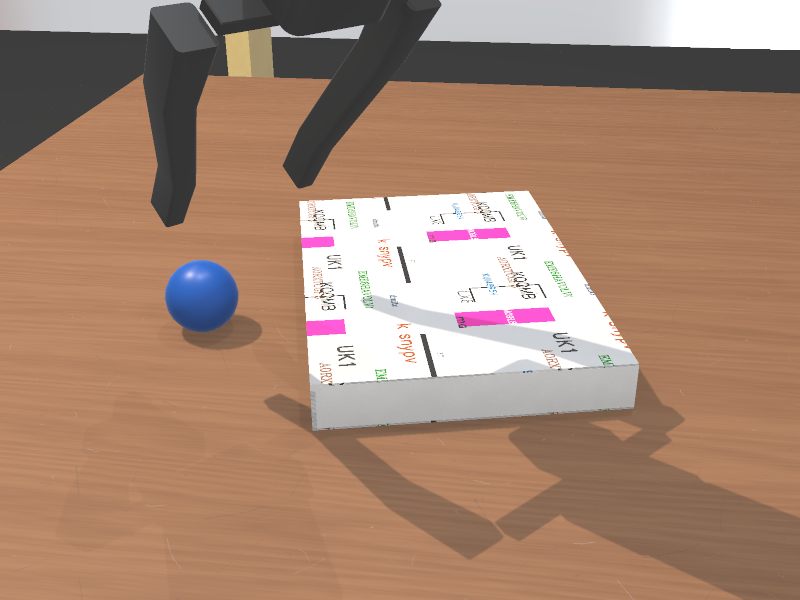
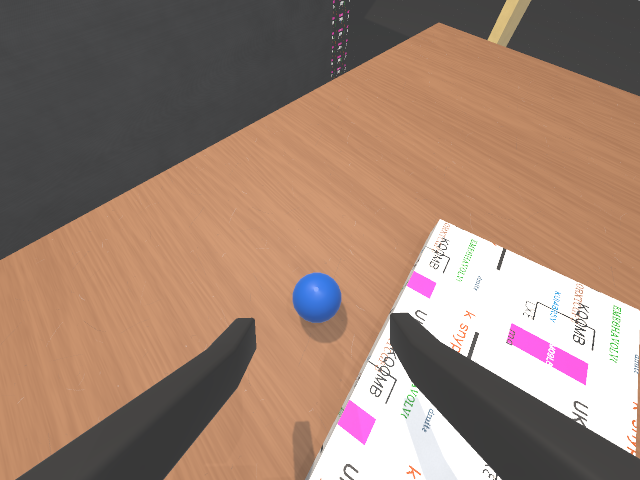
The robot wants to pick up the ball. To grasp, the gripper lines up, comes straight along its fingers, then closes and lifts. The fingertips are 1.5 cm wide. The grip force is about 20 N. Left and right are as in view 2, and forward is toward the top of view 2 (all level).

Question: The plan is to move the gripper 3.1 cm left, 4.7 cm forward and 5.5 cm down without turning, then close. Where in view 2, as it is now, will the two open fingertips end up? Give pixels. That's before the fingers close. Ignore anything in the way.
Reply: [239, 279] and [321, 276]

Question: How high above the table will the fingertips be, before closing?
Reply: 2.9 cm

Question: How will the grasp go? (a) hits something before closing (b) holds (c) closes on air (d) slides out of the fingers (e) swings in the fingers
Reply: a

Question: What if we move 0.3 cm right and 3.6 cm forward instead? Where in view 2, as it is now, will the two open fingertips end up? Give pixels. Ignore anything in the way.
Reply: [269, 262] and [385, 258]
